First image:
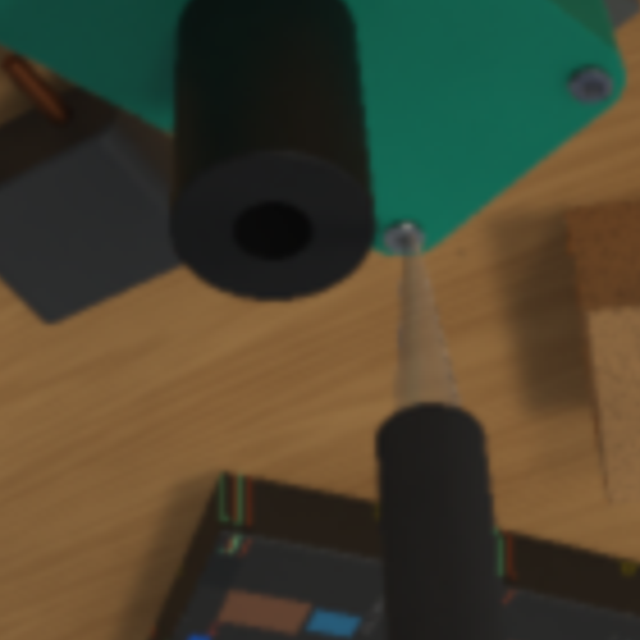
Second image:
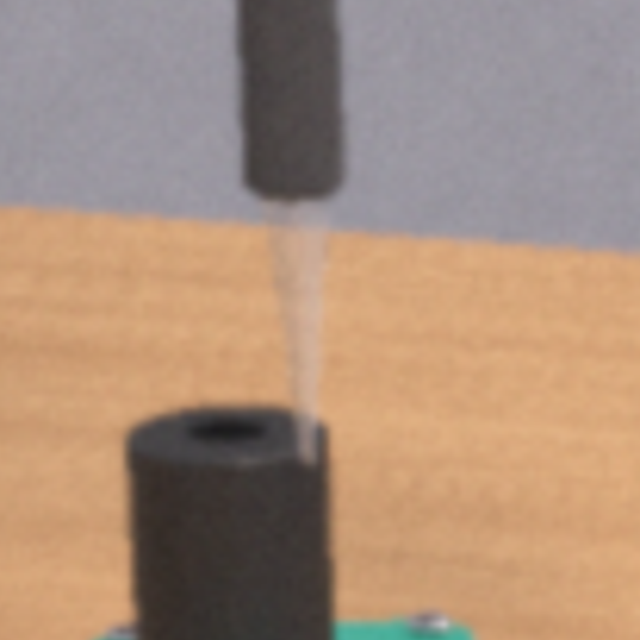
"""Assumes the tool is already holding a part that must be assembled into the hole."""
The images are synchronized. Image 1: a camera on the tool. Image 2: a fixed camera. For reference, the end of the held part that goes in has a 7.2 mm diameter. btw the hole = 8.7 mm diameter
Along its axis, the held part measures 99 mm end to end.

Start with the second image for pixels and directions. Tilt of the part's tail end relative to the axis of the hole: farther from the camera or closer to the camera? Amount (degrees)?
0°

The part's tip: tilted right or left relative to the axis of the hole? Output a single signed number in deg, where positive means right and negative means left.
0

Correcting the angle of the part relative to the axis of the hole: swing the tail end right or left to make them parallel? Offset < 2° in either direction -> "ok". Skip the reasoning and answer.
ok

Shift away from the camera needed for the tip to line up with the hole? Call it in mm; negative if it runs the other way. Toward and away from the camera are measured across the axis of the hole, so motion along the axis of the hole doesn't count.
12.1

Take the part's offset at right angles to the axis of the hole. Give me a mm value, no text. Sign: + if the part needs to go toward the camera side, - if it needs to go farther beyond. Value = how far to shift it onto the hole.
-12.1
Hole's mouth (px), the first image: (273, 231)
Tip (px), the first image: (409, 235)
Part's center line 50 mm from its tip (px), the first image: (443, 598)
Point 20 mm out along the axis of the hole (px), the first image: (276, 357)
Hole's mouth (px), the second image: (227, 431)
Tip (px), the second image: (306, 459)
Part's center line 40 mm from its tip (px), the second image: (291, 96)
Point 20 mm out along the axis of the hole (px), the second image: (220, 255)
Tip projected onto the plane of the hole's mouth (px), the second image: (306, 460)
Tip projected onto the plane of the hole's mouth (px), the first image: (409, 234)
